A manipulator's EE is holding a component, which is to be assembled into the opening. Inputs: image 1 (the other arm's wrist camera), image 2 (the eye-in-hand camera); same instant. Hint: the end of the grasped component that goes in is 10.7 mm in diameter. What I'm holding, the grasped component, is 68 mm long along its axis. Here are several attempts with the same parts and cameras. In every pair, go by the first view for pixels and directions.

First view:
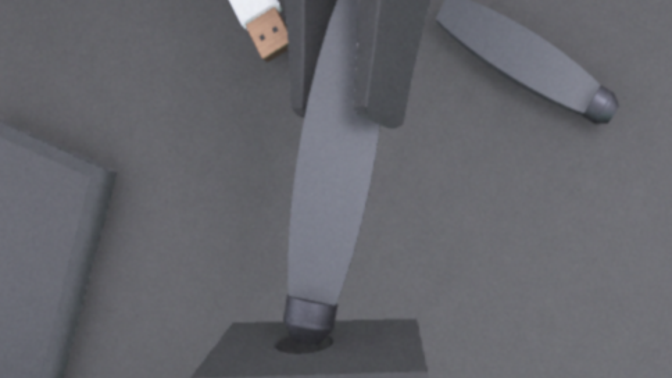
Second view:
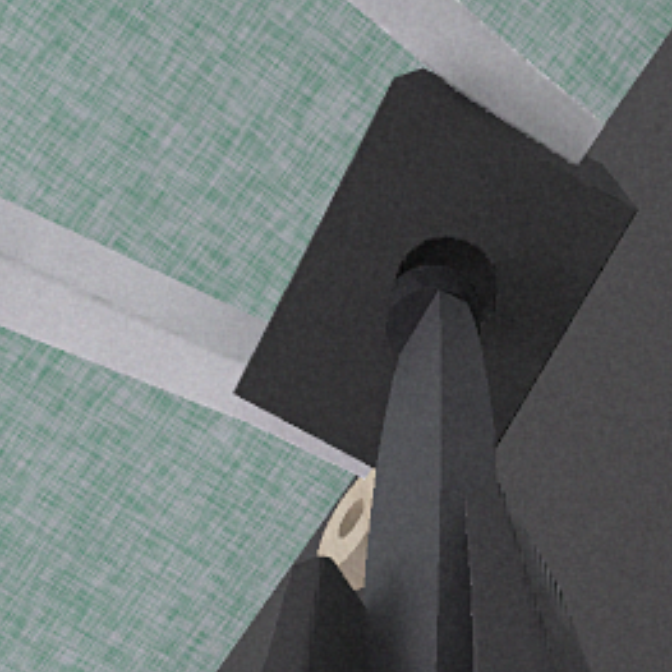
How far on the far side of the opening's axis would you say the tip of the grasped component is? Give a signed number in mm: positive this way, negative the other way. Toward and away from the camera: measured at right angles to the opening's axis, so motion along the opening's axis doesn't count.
-1.5
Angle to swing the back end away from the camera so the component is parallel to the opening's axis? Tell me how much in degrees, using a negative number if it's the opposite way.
-9
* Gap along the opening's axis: 1.1 mm

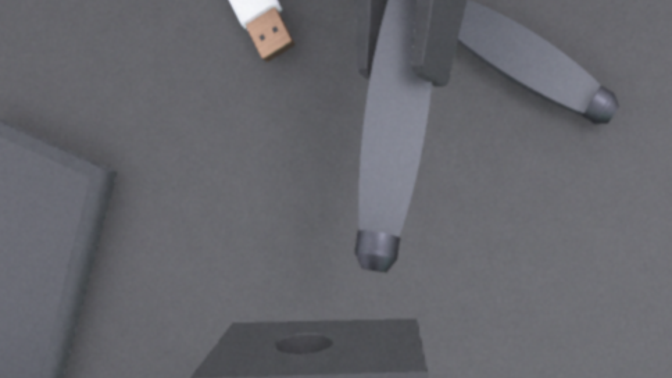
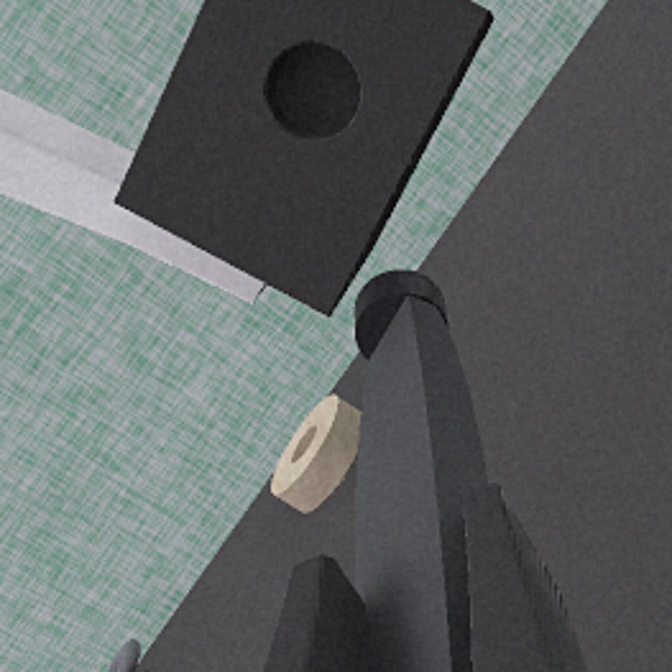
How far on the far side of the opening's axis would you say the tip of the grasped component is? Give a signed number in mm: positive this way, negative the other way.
20.2
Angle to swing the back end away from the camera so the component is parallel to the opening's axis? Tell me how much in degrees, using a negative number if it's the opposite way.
-14
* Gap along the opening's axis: 10.5 mm

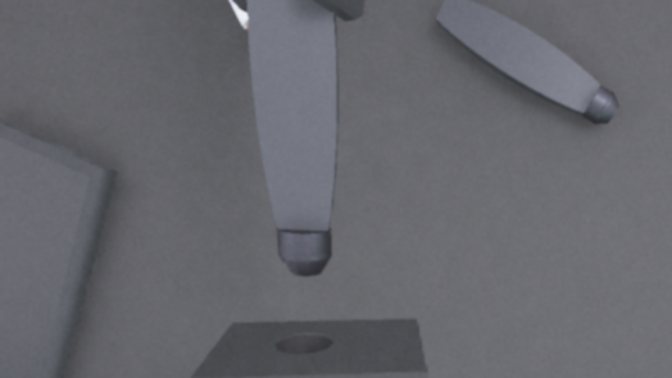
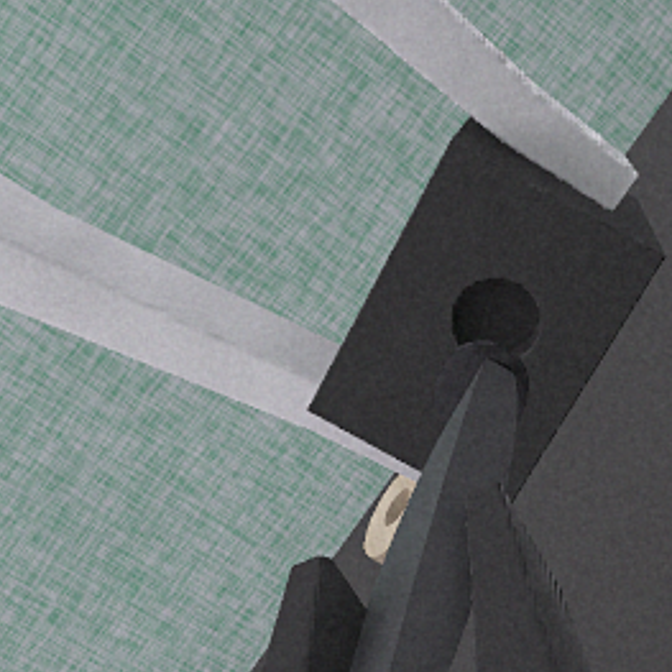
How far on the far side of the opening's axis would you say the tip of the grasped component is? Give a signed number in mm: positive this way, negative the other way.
0.3
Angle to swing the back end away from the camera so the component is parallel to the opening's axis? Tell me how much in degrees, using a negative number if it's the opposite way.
2
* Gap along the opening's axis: 15.5 mm

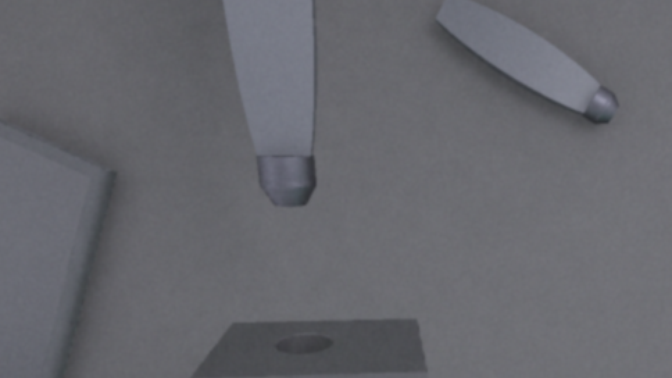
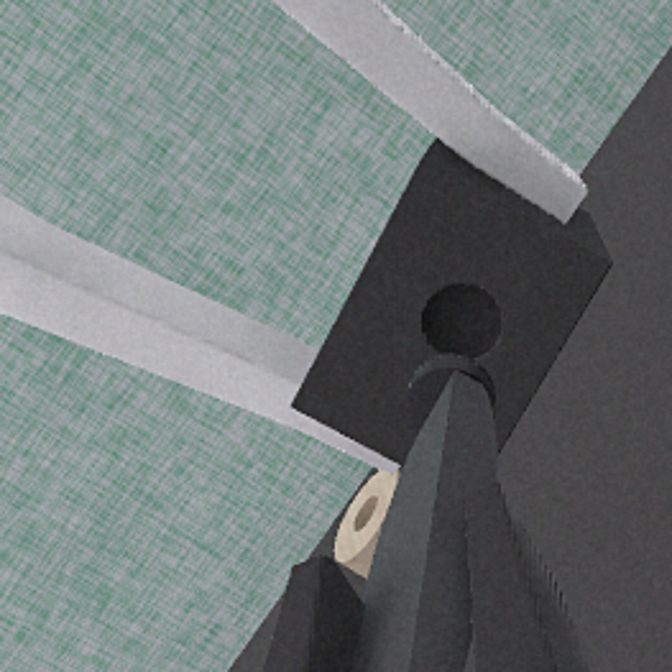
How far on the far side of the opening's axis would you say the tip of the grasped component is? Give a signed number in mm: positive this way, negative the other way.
0.0
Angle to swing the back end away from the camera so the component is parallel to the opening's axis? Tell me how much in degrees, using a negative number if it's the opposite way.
0
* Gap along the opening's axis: 29.0 mm

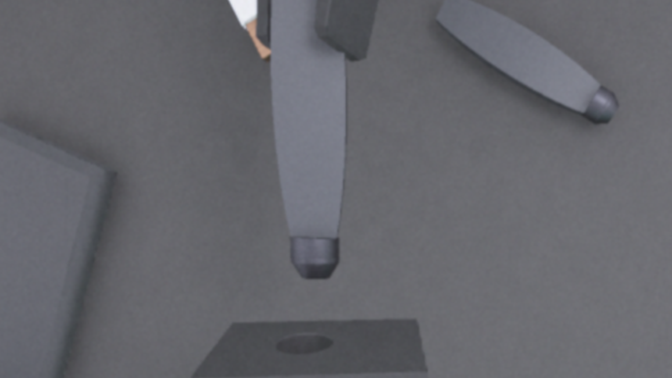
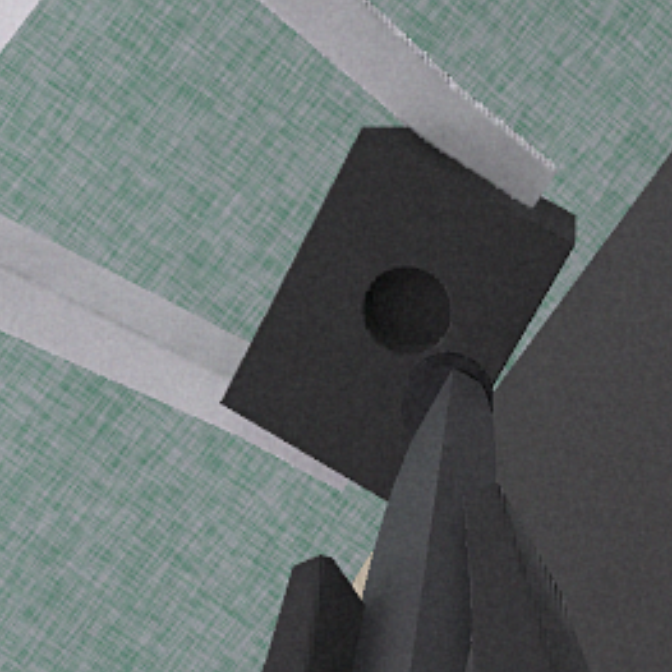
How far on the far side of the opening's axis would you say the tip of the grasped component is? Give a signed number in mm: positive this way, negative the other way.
9.4
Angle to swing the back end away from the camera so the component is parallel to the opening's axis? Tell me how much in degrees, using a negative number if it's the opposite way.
-6
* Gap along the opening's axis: 12.0 mm

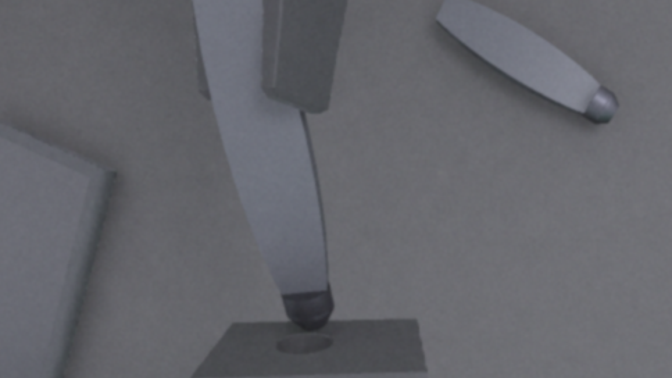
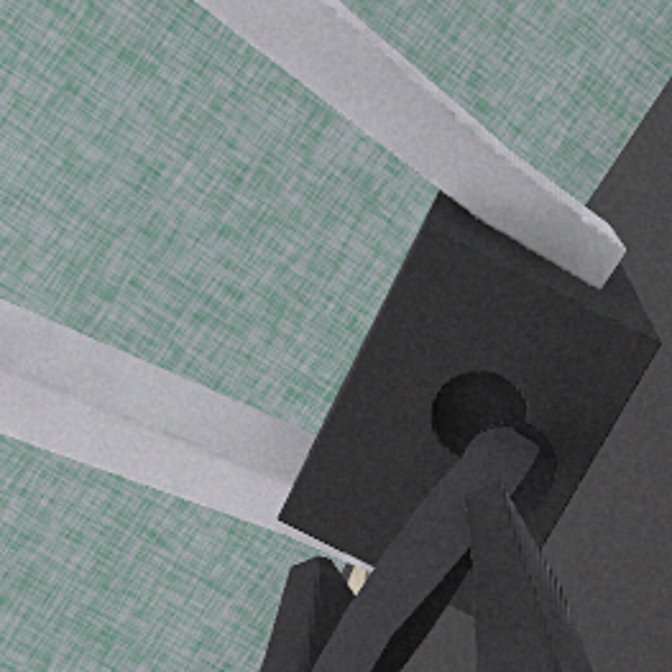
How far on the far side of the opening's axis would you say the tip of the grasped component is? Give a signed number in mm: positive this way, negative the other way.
5.8
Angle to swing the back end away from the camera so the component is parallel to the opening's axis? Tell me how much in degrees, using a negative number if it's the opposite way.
13
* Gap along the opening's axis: 2.5 mm
